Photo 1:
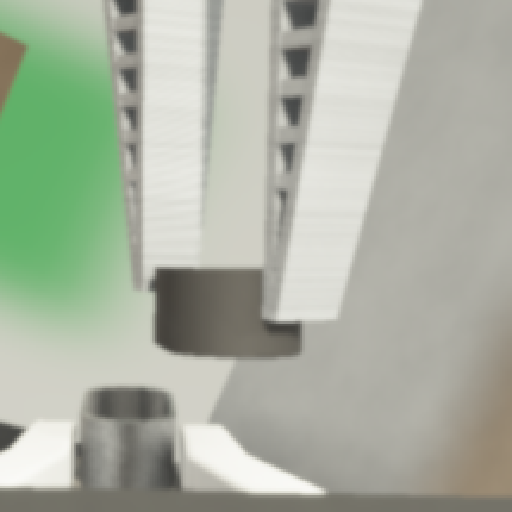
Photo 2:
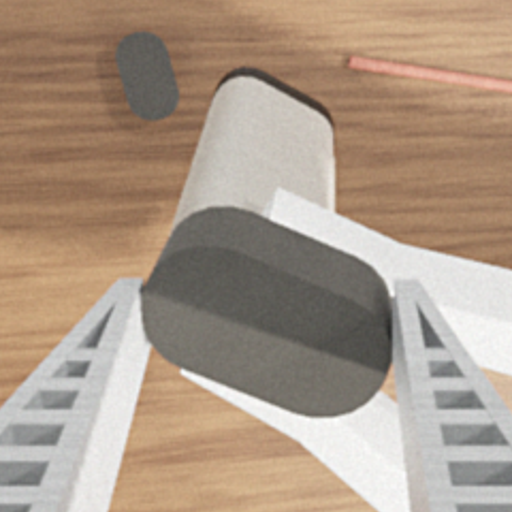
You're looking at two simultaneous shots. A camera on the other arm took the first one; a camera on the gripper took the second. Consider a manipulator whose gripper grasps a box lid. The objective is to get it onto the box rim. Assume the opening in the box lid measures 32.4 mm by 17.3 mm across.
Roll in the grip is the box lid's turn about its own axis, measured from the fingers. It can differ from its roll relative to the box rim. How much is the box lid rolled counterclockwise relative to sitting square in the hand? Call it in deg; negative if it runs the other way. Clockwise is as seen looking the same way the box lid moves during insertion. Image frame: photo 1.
-23

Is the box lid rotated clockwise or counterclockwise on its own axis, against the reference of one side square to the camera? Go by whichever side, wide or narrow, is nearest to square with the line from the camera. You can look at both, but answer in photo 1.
counterclockwise

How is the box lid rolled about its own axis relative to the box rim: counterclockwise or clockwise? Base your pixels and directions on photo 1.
counterclockwise

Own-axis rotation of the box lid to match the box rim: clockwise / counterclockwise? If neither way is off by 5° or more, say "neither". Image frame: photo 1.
clockwise

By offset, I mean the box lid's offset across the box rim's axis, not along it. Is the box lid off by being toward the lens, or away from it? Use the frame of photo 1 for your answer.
Away from the lens, 1.8 mm.

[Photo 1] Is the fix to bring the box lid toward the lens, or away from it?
Toward the lens, 1.8 mm.

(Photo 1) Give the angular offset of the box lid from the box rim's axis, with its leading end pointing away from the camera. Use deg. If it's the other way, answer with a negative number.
-4

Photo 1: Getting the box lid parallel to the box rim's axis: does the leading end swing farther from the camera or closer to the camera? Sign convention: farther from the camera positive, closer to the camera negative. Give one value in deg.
4
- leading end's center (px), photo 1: x=223, y=348
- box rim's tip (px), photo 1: x=128, y=402
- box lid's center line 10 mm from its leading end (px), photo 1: x=225, y=290
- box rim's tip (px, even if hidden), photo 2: x=240, y=332
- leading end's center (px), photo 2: x=277, y=289
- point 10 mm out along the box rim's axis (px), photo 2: x=235, y=367
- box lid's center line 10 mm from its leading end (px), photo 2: x=268, y=323
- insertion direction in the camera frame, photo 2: [0.01, -0.49, 0.87]
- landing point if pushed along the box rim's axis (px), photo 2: x=280, y=259
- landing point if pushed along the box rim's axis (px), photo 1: x=221, y=403
